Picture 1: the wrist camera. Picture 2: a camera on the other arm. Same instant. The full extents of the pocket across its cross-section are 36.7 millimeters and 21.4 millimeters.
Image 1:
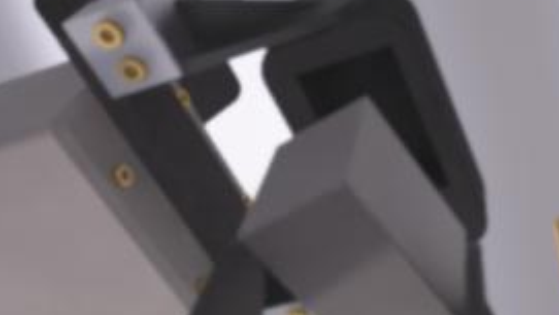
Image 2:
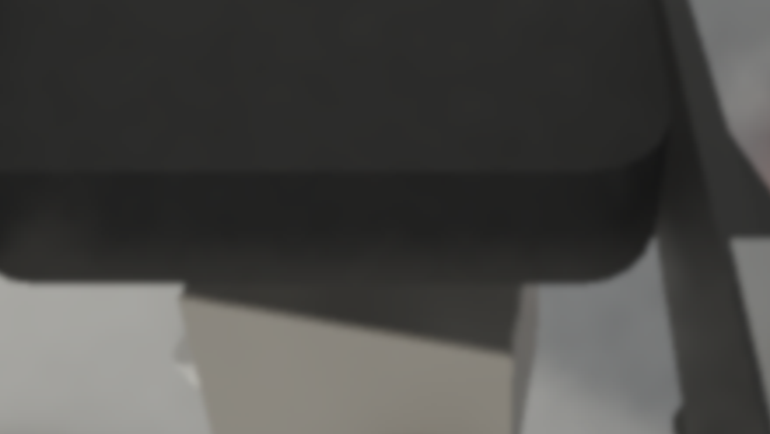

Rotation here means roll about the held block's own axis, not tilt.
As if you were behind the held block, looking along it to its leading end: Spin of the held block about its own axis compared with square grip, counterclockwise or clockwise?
Counterclockwise
